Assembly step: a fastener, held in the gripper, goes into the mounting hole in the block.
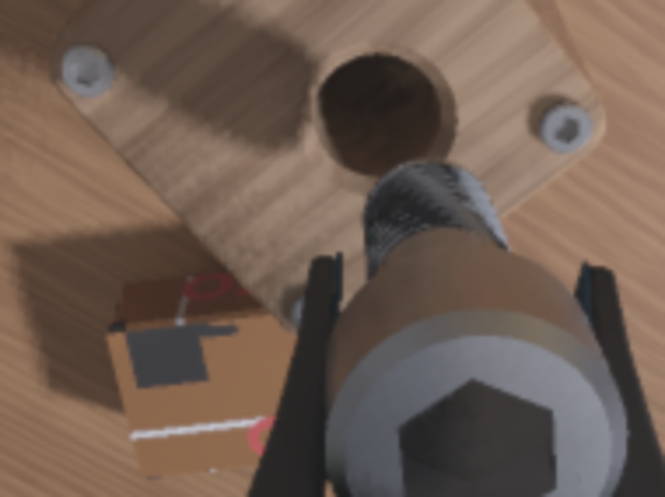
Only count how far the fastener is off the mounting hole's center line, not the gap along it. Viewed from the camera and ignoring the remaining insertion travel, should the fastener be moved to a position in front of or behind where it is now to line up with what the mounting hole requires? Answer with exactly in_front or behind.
in_front
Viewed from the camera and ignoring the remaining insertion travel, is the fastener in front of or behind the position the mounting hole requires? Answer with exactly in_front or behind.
behind
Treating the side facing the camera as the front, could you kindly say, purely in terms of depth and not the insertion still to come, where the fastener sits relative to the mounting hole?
Behind it
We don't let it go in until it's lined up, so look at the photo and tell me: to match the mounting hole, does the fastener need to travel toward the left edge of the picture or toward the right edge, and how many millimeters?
Toward the left edge, 6 mm
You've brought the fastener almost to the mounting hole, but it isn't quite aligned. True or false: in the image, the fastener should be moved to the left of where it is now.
True
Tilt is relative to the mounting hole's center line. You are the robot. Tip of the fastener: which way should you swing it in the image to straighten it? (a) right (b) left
a
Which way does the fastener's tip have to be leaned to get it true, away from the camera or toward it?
Toward
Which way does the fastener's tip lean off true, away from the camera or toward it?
Away
